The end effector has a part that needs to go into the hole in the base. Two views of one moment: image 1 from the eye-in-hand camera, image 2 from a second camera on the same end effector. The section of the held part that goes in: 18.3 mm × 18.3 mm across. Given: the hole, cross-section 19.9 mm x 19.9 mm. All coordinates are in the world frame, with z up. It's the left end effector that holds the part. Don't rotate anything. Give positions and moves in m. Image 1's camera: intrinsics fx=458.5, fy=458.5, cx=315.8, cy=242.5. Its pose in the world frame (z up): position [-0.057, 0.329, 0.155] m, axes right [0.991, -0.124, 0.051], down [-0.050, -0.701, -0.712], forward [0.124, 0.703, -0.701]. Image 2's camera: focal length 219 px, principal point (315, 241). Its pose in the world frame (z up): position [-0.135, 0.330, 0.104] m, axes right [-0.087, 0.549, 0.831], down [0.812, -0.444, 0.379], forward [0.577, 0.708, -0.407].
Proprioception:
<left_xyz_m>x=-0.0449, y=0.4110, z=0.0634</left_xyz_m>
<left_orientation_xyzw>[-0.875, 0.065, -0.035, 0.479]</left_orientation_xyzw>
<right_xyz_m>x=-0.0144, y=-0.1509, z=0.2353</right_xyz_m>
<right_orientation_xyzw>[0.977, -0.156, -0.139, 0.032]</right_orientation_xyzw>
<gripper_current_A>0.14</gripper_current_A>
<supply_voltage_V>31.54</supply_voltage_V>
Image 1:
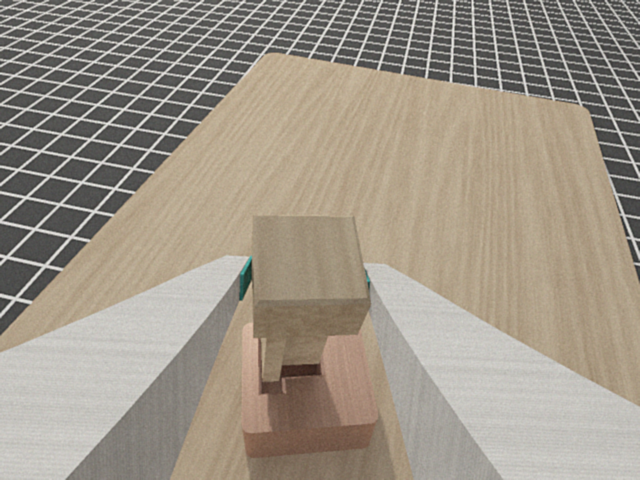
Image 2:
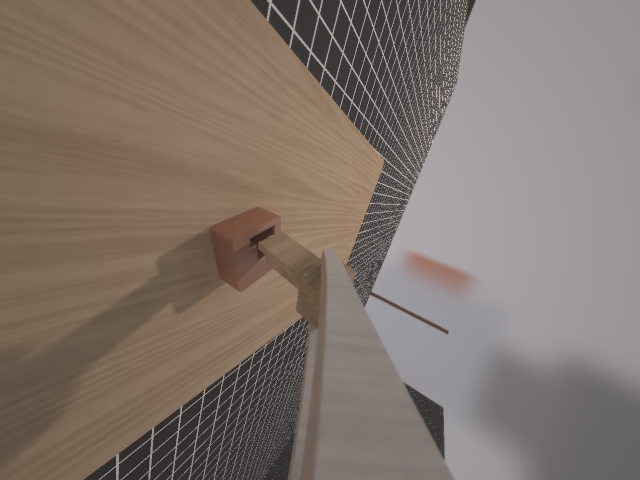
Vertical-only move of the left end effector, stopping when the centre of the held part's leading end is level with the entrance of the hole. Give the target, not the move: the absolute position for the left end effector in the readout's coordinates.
x=-0.0449, y=0.4110, z=0.0582

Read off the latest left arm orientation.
[-0.875, 0.065, -0.035, 0.479]
